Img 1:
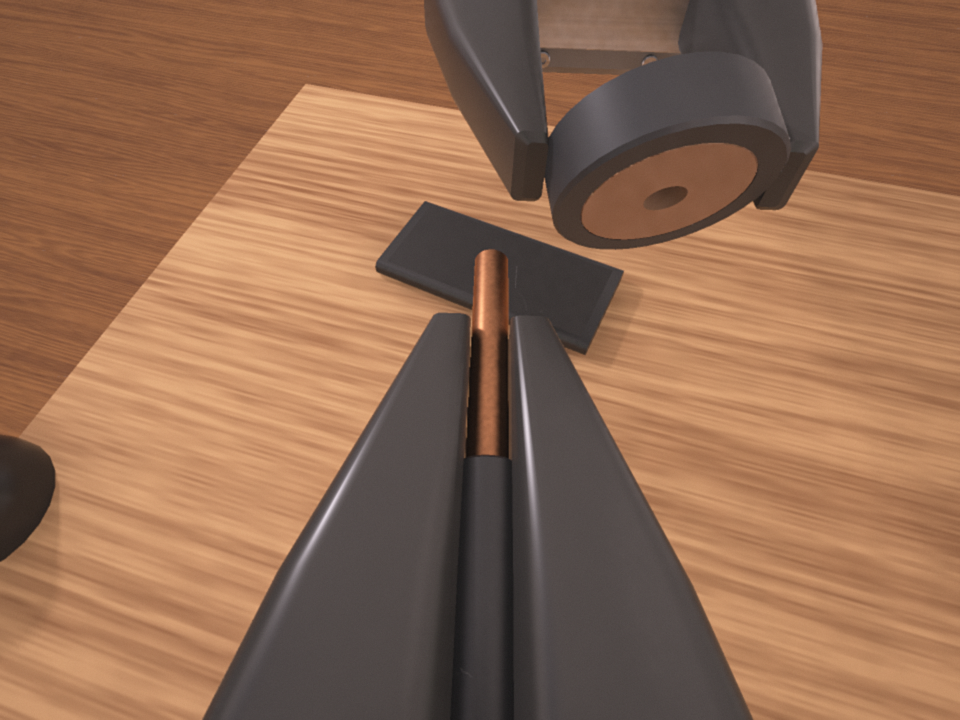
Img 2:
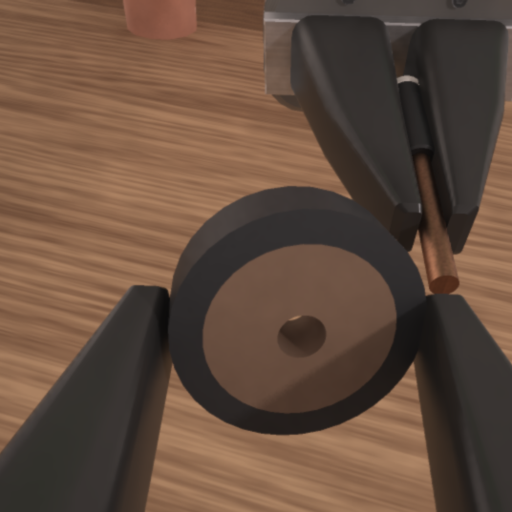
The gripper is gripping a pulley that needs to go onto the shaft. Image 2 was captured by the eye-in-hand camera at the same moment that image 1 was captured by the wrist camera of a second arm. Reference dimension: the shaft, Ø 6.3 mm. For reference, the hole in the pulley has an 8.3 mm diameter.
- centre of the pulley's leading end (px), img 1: (665, 198)
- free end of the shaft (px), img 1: (491, 262)
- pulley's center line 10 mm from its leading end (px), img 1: (653, 153)
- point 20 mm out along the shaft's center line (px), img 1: (493, 196)
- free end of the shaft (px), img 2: (444, 285)
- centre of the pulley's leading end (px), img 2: (289, 301)
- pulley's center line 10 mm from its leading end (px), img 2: (298, 328)
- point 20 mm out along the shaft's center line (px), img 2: (460, 364)
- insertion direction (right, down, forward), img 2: [0.02, -0.81, 0.58]
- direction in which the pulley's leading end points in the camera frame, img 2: [-0.16, -0.53, 0.83]
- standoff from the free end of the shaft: 11.7 mm
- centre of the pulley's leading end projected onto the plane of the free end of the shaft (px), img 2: (290, 256)
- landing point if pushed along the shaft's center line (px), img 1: (676, 239)
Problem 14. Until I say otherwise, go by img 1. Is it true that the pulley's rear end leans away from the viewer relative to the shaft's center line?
no
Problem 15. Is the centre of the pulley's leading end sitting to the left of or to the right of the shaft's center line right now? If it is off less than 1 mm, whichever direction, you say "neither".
right
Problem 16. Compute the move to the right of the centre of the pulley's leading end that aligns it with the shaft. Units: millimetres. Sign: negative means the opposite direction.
-33.6
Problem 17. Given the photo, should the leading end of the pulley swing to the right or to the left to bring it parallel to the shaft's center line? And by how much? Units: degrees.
left, 4.2 degrees
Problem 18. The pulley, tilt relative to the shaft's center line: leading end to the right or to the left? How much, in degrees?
right, 4.2 degrees
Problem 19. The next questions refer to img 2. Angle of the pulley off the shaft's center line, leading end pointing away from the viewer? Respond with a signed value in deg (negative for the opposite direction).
19.6
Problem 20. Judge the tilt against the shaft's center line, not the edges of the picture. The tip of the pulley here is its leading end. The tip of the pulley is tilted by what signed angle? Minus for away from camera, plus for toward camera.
-19.6°
